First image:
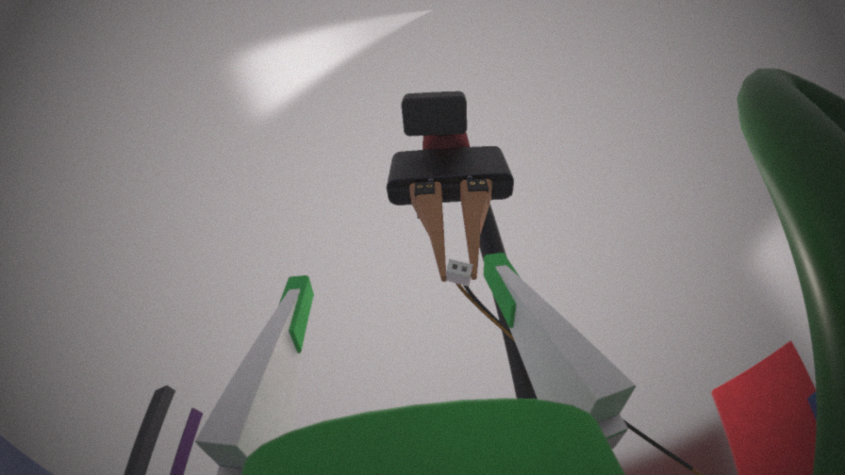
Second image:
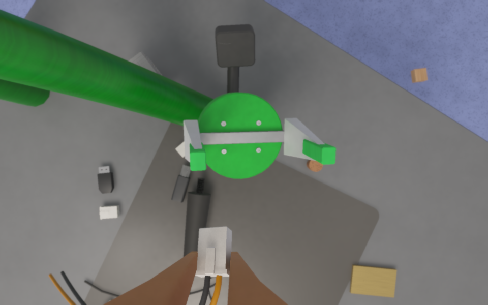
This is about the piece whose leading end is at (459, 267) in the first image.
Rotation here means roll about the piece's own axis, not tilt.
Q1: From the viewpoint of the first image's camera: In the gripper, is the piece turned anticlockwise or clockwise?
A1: clockwise
